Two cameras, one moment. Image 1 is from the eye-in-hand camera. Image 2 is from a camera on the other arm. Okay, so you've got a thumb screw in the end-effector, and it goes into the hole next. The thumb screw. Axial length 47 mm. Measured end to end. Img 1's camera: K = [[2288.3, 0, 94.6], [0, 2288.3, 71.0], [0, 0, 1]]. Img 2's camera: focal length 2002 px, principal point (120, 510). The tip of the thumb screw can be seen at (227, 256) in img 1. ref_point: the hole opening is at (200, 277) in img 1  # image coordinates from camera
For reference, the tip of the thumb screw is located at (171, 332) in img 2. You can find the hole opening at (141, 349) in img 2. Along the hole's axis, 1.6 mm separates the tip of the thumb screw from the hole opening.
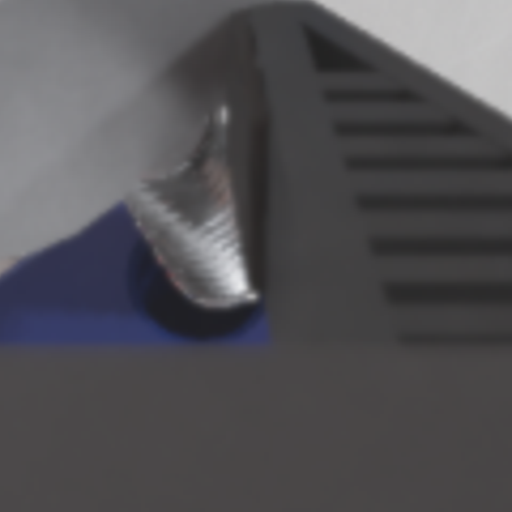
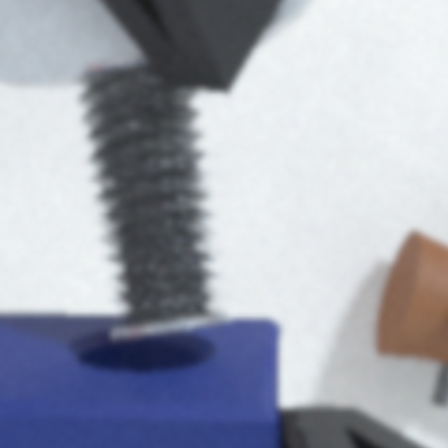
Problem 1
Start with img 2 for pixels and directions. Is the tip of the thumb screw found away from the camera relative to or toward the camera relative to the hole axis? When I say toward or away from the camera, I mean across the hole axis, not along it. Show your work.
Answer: Img 2: leading end at (171, 332), hole at (141, 349)
Img 1: leading end at (227, 256), hole at (200, 277)
Let g be the gap along the axis, d the offset away from img 2's camera, and s the offset to the right in img 2
s ≈ 2.4 mm
In img 2 it looks 1.4 mm out along the axis: 0.96 g + 0.3 d = 1.4
In img 1 it looks 2.1 mm across the axis (right is positive): -0.76 d + 0.66 s = 2.1
Solving: g = 1.7 mm, d = -0.7 mm
Answer: Toward
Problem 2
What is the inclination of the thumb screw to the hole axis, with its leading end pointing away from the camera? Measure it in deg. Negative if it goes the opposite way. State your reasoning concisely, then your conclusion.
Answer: If it were straight, the thumb screw would be seen about 73° from end-on
It's seen about 90° from end-on
Its back end leans 90 - 73 = 17° away from the camera, so its leading end points toward the camera
Answer: -17
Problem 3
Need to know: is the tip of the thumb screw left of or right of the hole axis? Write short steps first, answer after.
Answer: Leading end at (171, 332), hole at (141, 349)
Gap along the axis ≈ 1.6 mm
Pushed straight in, it lands at (171, 351)
Its miss has a component of 30.3 px right
Scale that way ≈ 12.41 px/mm
Offset = 30.3 / 12.41 = 2.4 mm
Answer: Right
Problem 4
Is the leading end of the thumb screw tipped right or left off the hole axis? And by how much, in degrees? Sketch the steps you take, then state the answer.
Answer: Leading end at (171, 332)
20 mm back along its center line: (135, 81)
If it were straight, that would be at (173, 80)
The difference has a component of 37.5 px left
At about 12.84 px/mm, that's 37.5 / 12.84 = 2.9 mm
Its back end leans asin(2.9 / 20) = 8° that way, so its leading end points right
Answer: Right, 8°
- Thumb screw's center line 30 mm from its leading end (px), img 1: (117, 60)
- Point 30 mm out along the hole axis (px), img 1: (214, 116)
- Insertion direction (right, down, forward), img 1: [0.01, 0.46, 0.89]
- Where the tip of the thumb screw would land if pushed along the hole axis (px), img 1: (226, 263)
